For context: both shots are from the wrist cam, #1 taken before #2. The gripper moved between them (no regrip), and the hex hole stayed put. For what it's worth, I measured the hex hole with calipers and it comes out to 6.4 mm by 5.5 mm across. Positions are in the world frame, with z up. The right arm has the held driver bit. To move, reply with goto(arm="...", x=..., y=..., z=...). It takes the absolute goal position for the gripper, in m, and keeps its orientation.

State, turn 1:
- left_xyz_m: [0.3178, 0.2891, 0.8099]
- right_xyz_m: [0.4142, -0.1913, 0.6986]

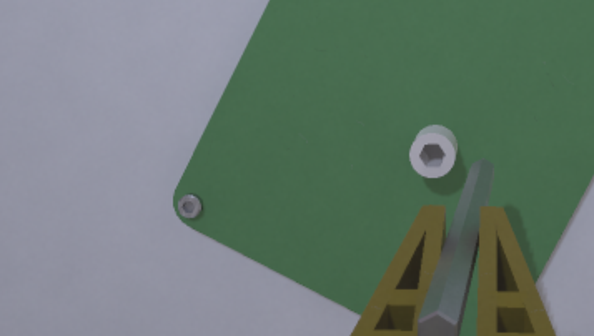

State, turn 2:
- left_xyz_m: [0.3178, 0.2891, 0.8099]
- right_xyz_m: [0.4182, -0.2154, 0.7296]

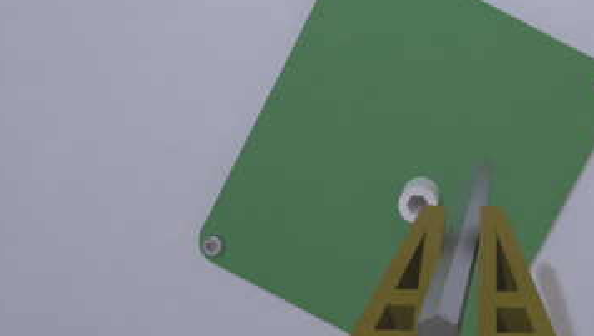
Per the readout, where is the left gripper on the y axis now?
0.2891
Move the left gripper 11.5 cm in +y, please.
goto(arm="left", x=0.3178, y=0.4041, z=0.8099)
